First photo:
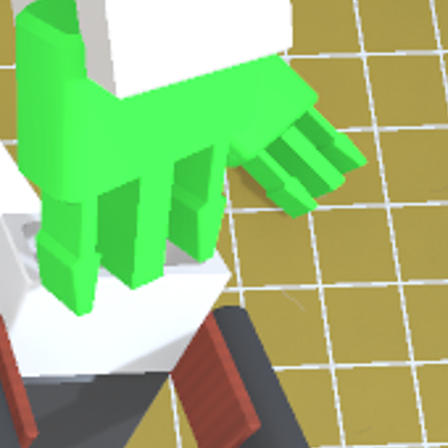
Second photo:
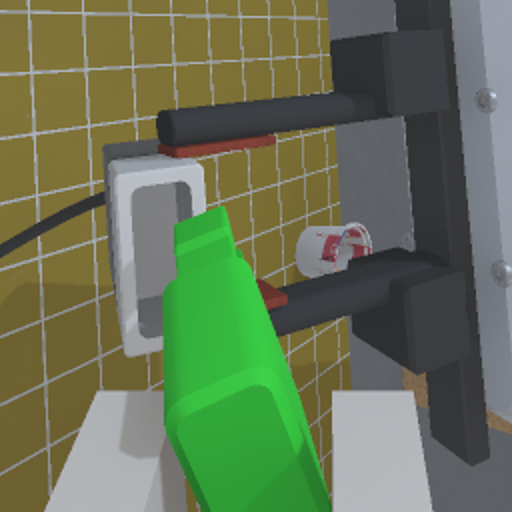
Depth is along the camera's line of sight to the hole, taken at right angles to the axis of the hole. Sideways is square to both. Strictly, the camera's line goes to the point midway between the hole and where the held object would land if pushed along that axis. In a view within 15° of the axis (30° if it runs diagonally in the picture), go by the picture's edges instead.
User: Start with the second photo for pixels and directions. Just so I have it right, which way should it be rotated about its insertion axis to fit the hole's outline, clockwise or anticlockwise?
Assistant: Clockwise
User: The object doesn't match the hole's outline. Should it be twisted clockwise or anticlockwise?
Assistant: clockwise
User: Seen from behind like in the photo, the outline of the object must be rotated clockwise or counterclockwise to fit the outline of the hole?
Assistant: clockwise
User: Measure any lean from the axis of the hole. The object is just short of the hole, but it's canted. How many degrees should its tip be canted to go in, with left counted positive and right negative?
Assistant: +6°
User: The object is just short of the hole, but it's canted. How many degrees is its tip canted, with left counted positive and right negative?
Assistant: -6°
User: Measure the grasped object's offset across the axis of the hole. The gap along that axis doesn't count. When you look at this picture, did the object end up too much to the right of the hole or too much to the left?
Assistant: right
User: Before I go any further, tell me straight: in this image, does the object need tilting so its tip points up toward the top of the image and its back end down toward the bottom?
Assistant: No
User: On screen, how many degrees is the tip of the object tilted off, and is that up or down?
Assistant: 15°, up
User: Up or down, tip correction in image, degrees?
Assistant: Down 15°
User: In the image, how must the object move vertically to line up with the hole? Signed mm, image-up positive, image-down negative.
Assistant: +1.5 mm
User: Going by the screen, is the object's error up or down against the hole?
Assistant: The error is down on the screen.
